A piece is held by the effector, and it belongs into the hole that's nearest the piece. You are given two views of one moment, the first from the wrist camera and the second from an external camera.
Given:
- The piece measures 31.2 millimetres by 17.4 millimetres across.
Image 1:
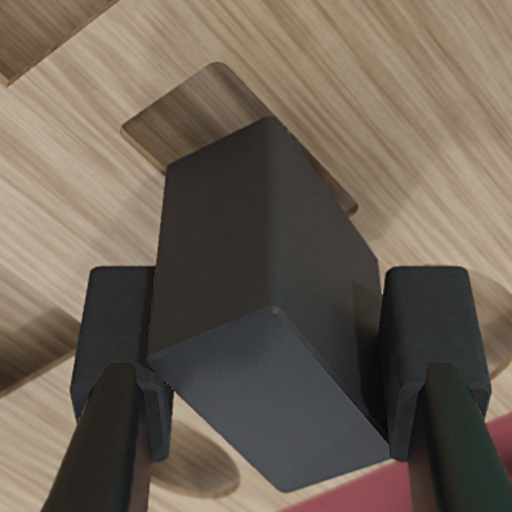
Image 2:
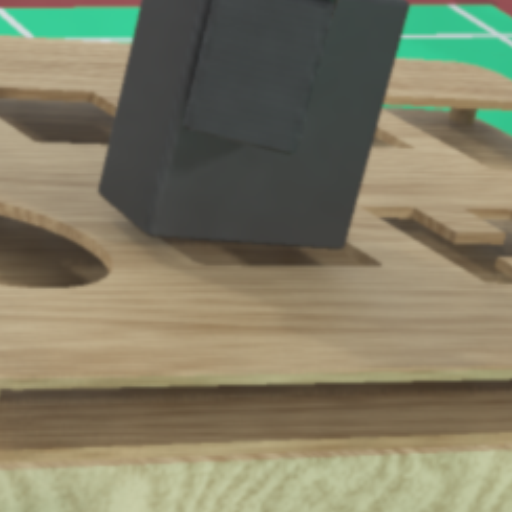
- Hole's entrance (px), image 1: (243, 171)
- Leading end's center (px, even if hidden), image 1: (276, 215)
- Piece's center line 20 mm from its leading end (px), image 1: (278, 318)
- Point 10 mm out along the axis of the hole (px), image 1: (242, 218)
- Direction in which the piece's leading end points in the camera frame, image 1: [0.00, -0.71, 0.70]
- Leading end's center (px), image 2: (220, 222)
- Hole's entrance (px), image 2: (258, 241)
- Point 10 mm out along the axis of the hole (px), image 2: (275, 173)
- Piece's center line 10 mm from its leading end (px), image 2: (237, 152)
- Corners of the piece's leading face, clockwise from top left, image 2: (98, 193), (288, 208), (342, 250), (148, 236)
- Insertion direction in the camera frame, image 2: [-0.20, 0.89, 0.41]
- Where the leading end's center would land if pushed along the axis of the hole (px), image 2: (215, 241)
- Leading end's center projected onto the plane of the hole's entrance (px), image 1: (276, 202)
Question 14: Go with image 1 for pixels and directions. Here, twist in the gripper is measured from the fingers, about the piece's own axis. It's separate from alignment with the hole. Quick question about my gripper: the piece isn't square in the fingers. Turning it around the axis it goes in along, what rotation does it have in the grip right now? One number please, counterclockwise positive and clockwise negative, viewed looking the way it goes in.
30.8°
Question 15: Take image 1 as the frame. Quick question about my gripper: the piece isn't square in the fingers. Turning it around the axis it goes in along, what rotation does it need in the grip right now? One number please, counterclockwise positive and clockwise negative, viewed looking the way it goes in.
-30.8°
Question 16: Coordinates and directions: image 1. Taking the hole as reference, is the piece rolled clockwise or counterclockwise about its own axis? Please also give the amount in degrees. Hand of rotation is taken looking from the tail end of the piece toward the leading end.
7.4° clockwise
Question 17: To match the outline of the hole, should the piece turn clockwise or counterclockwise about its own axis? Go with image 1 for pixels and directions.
Counterclockwise
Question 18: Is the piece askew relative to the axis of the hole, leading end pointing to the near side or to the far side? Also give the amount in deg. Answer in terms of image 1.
0.2° to the far side
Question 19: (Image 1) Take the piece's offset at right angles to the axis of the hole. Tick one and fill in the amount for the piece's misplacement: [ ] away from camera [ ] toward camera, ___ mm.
Away from camera, 5.7 mm
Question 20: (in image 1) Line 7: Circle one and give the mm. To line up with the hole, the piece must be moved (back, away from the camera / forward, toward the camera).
Forward, toward the camera, 5.7 mm
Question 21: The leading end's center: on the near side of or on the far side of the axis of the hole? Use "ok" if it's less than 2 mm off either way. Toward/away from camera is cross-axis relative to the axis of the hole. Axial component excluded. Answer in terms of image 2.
Near side
